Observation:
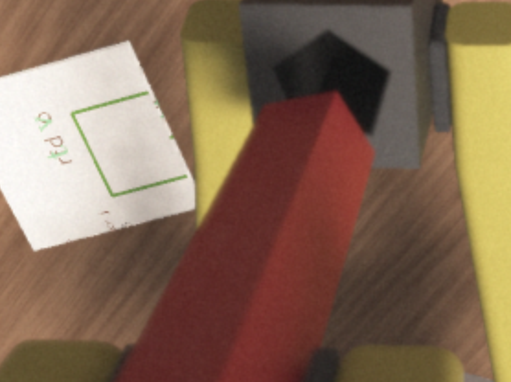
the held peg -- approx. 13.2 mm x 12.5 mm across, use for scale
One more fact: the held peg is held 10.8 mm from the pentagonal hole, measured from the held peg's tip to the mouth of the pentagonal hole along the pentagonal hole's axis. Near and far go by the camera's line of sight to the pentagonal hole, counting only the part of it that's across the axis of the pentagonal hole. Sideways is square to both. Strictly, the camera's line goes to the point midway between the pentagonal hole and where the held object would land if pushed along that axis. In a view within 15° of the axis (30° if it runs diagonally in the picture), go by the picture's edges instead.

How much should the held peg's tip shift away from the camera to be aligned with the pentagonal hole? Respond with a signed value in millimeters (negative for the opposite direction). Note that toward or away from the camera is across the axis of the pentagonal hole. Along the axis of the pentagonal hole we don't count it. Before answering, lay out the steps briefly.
Tip at (314, 143), pentagonal hole at (331, 88)
Gap along the axis ≈ 10.8 mm
Pushed straight in, it lands at (329, 104)
Its miss has a component of 14.9 px farther from the camera
Scale that way ≈ 7.67 px/mm
Offset = 14.9 / 7.67 = 1.9 mm
Answer: -1.9
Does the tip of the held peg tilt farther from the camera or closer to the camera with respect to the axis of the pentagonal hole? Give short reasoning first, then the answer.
If it were straight, the held peg would be seen about 27° from end-on
It's seen about 21° from end-on
Its back end leans 27 - 21 = 6° closer to the camera, so its tip points farther from the camera
Answer: Farther
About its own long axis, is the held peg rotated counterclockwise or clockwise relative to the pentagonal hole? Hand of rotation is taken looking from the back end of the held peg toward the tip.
Clockwise
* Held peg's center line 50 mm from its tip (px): (232, 345)
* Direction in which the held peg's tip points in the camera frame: [-0.02, -0.42, 0.91]
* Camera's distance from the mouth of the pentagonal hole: 17.6 cm
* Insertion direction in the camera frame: [0.02, -0.51, 0.86]
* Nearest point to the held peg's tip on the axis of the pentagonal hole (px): (316, 127)
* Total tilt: 6 degrees
